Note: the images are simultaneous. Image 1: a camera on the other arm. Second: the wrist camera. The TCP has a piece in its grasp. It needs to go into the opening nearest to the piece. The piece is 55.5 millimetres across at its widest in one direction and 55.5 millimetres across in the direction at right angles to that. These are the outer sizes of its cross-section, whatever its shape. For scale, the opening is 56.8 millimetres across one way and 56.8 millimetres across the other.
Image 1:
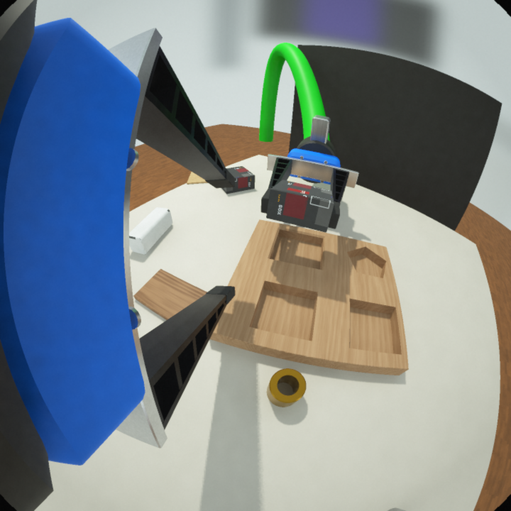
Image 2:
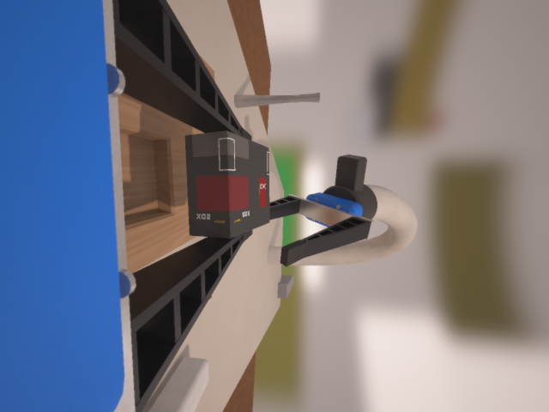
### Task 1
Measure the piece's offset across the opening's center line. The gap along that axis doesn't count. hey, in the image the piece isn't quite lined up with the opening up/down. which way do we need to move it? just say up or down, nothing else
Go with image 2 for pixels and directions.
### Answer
up
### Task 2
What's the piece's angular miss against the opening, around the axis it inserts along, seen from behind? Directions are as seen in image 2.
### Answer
3 degrees clockwise
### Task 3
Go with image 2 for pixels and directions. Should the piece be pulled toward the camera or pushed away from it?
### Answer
pulled
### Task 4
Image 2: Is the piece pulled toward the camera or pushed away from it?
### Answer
pushed
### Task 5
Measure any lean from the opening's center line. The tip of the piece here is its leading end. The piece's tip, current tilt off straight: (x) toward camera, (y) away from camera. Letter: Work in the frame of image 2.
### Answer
y
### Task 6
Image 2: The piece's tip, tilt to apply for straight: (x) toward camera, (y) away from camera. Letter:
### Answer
x
